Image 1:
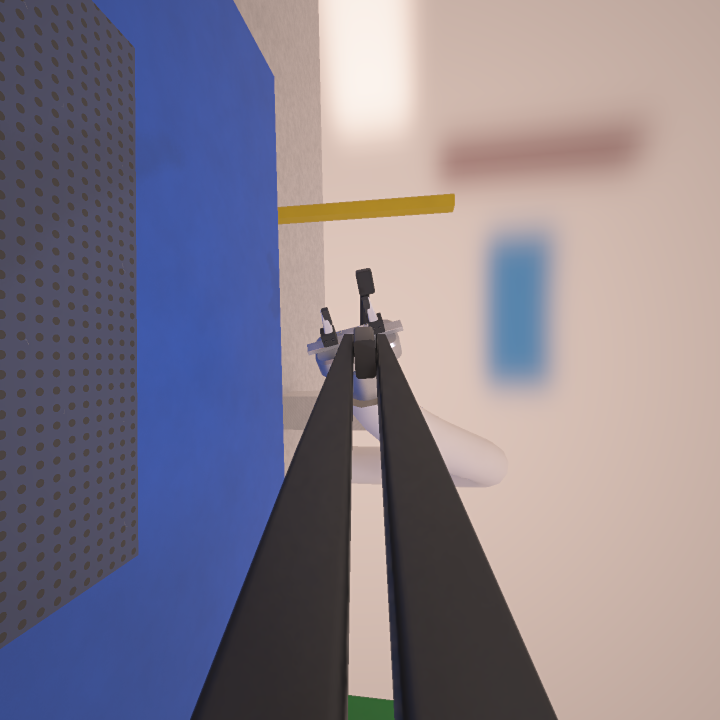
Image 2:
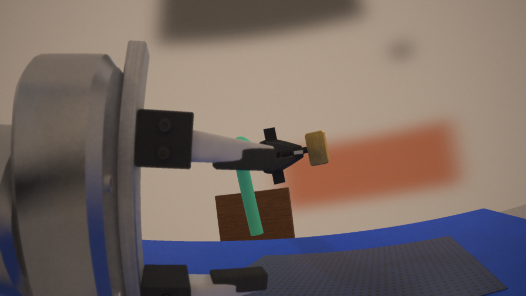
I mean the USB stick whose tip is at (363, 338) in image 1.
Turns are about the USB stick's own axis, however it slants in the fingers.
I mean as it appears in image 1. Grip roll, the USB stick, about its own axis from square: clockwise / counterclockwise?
Counterclockwise
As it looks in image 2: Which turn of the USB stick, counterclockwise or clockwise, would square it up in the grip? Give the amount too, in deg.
Counterclockwise, 4 degrees
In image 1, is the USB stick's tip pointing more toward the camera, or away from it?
Away
